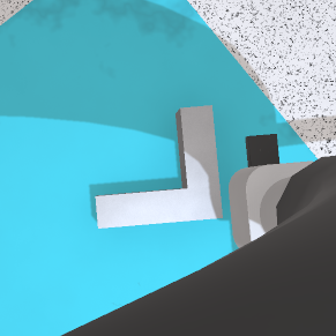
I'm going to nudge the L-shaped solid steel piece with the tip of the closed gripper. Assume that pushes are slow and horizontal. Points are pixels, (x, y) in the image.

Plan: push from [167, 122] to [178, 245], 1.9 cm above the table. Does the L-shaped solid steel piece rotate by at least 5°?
No
